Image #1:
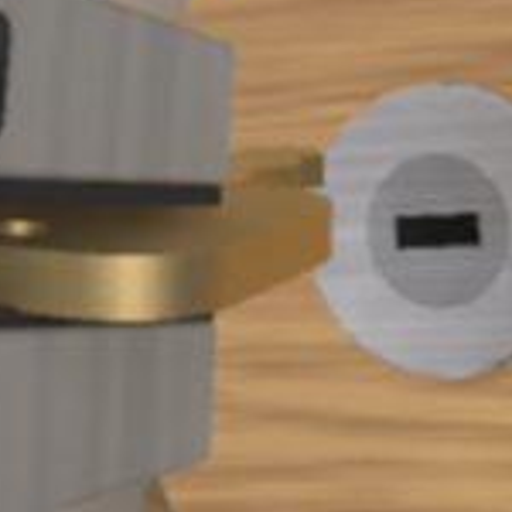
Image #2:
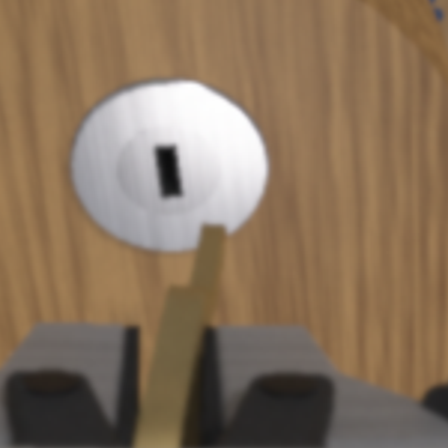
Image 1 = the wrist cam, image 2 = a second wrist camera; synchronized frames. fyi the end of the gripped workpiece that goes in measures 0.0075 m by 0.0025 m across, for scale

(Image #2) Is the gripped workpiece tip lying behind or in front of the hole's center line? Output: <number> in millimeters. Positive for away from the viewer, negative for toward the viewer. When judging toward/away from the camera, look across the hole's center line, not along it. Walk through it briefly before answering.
Image #2: tip at (215, 234), hole at (168, 171)
Image #1: tip at (303, 162), hole at (437, 231)
Let g be the gap along the axis, d the offset away from image #2's camera, and s the offset to the right in image #2
s ≈ 6.0 mm
In image #2 it looks 6.8 mm out along the axis: 0.52 g + 0.85 d - 0.03 s = 6.8
In image #1 it looks 9.6 mm out along the axis: 0.36 g - 0.9 d - 0.23 s = 9.6
Solving: g = 20.2 mm, d = -4.1 mm
So: -4.1
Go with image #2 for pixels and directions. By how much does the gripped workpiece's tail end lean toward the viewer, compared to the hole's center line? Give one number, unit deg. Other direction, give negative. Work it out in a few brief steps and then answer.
If it were straight, the gripped workpiece would be seen about 34° from end-on
It's seen about 37° from end-on
Its tail end leans 37 - 34 = 3° away from the viewer, so its tip points toward the viewer
So: -3
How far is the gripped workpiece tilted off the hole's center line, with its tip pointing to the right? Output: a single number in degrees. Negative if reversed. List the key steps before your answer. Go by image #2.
Tip at (215, 234)
30 mm back along its center line: (180, 419)
If it were straight, that would be at (212, 411)
The difference has a component of 31.5 px to the left
At about 10.45 px/mm, that's 31.5 / 10.45 = 3.0 mm
Its tail end leans asin(3.0 / 30) = 6° that way, so its tip points to the right
So: 6
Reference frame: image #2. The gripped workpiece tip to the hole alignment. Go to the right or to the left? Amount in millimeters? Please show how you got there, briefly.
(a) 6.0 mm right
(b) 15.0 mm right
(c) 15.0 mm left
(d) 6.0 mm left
Tip at (215, 234), hole at (168, 171)
Gap along the axis ≈ 20.0 mm
Pushed straight in, it lands at (216, 146)
Its miss has a component of 46.8 px to the right
Scale that way ≈ 7.81 px/mm
Offset = 46.8 / 7.81 = 6.0 mm
So: d
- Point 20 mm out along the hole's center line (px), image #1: (344, 245)
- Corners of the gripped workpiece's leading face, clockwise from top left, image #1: (290, 145), (317, 147), (316, 180), (290, 177)
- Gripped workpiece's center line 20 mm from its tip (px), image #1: (191, 199)
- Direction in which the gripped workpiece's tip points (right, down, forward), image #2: [0.10, -0.53, 0.85]
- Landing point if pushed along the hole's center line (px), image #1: (400, 157)
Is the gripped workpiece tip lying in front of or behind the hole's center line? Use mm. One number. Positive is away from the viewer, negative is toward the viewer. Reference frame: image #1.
2.8
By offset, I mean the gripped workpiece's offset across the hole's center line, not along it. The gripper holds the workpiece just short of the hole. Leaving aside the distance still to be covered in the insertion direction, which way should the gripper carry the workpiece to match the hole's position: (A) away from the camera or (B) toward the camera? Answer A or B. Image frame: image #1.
B
